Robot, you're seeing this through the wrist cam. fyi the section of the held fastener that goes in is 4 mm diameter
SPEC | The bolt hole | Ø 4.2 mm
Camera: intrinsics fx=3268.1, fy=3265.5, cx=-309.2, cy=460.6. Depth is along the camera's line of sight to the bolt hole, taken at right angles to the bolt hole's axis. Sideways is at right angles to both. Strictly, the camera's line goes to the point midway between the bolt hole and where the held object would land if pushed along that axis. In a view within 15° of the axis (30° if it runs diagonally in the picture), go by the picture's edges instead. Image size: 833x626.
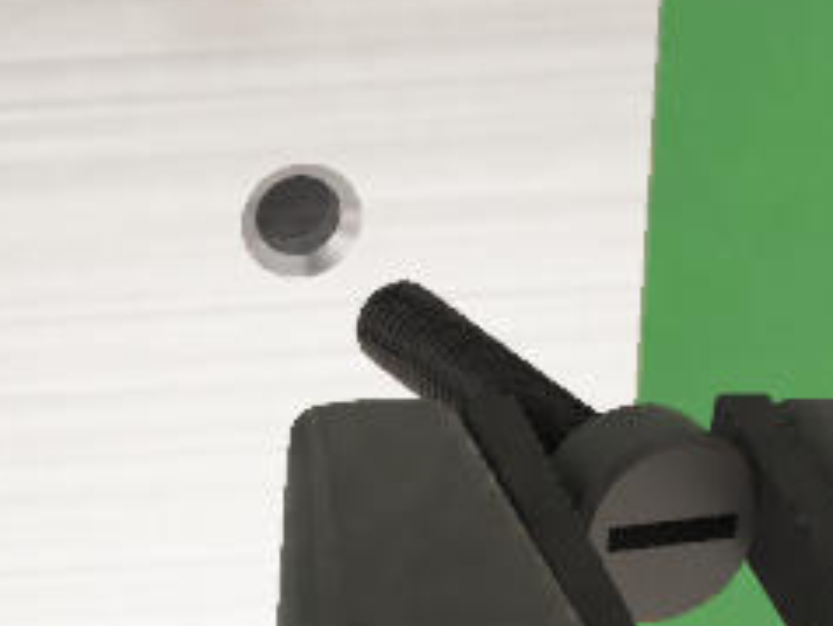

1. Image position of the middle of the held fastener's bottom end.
[395, 321]

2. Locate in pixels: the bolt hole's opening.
[301, 221]

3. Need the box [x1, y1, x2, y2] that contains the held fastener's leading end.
[352, 277, 438, 365]

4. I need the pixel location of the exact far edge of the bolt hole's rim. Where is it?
[321, 255]

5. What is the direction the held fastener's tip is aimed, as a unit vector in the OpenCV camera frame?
[-0.23, -0.37, 0.90]

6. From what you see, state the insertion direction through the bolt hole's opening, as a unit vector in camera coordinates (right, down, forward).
[-0.02, -0.39, 0.92]

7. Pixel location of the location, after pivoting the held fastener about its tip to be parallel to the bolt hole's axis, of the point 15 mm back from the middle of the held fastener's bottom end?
[478, 458]

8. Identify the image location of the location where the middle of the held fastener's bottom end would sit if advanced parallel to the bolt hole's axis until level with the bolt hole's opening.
[304, 171]

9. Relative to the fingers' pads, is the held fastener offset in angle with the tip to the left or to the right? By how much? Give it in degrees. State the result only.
left, 12.6 deg

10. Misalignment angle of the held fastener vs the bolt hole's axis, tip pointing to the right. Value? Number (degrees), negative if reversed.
-11.2

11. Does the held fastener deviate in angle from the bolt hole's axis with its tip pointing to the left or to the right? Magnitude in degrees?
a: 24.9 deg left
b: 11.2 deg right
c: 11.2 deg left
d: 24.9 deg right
c

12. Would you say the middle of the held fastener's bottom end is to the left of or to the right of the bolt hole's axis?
right

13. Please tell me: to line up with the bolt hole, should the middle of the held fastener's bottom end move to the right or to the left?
left

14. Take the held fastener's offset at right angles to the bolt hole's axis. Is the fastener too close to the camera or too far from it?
Too close

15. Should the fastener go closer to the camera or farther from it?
Farther
